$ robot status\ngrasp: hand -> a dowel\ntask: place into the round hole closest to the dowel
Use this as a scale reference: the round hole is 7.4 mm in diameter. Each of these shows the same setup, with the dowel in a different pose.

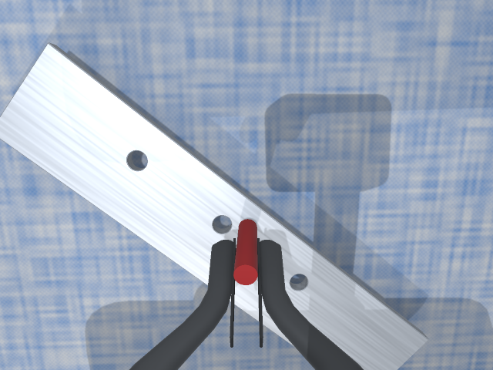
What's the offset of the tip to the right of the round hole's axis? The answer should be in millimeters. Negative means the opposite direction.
10
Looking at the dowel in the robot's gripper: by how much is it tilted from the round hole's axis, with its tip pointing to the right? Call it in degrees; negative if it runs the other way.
3
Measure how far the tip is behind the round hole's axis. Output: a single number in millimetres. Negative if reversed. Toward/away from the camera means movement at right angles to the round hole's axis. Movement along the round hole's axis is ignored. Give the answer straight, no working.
0
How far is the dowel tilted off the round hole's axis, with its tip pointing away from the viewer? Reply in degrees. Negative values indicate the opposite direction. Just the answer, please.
-7
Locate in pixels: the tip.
(247, 227)

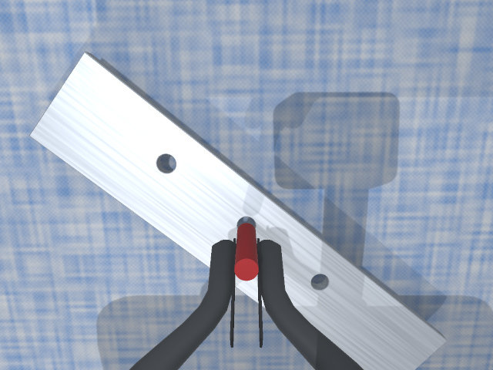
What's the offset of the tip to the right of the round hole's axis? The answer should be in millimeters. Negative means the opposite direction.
0
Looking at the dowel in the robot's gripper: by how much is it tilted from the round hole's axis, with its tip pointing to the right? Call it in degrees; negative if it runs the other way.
0
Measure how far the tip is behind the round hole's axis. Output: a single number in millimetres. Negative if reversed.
0
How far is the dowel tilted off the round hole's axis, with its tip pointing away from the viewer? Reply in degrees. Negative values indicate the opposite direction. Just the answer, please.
0
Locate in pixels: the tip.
(246, 231)

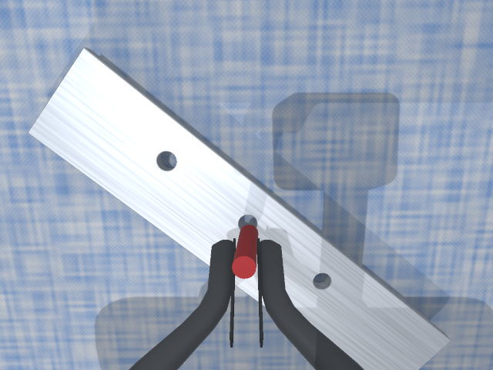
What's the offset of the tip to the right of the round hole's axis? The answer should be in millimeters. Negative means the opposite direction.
0
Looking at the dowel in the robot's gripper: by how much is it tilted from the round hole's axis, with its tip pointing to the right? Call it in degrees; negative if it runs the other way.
3
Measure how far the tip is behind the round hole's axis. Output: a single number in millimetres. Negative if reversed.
2
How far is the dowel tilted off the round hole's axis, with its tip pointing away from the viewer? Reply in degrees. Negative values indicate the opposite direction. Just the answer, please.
3
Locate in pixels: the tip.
(249, 233)

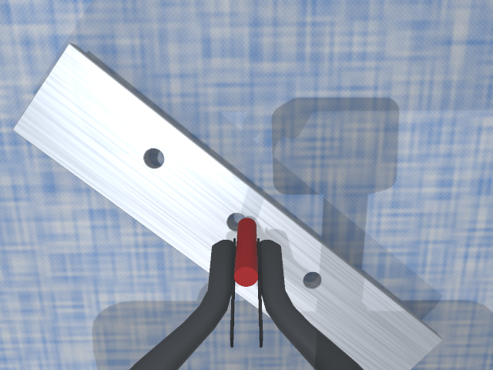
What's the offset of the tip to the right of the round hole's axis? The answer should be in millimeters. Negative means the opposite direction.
4
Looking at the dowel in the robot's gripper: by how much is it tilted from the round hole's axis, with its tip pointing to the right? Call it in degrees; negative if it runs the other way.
1
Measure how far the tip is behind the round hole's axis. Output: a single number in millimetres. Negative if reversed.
0
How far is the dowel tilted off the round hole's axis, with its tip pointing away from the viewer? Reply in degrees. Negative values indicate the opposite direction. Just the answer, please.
-10
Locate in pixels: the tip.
(247, 226)

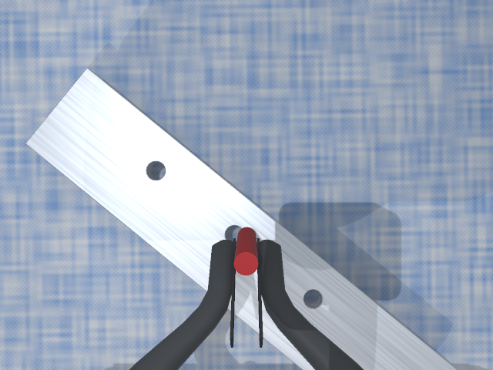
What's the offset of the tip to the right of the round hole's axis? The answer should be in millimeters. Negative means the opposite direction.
5
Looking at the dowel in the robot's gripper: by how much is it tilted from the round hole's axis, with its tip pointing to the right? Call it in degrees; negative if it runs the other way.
0
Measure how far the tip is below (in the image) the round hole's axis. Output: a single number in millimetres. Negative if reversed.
0
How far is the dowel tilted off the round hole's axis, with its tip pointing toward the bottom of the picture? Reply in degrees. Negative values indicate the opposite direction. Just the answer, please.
-6
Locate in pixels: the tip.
(246, 236)

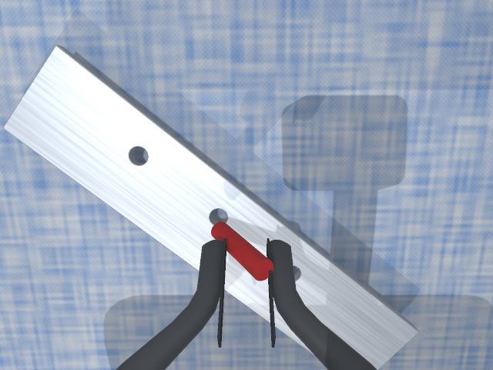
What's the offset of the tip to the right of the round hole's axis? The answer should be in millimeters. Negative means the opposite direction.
2
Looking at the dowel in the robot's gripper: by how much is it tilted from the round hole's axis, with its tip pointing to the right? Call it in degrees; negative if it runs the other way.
-31
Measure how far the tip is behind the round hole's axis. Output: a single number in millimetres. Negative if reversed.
1
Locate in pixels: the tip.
(219, 230)
